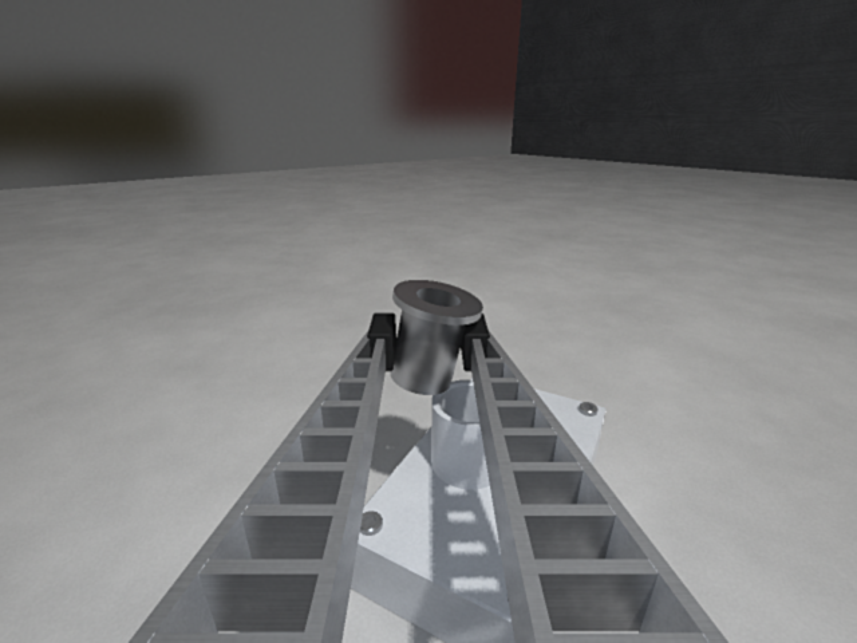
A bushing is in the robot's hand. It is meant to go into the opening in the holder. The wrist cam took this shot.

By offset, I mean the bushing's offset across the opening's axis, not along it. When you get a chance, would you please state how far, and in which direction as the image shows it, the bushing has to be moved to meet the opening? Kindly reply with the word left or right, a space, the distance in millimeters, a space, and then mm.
right 14.3 mm
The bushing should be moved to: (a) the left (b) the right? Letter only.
b
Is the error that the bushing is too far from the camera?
Yes
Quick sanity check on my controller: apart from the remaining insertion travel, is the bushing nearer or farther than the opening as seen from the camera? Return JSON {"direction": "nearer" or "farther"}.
{"direction": "farther"}
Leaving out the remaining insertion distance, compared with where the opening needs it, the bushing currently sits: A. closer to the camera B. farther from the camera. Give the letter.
B
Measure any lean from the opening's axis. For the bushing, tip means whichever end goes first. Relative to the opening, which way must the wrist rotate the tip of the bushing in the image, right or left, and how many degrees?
Right, 11.3 degrees
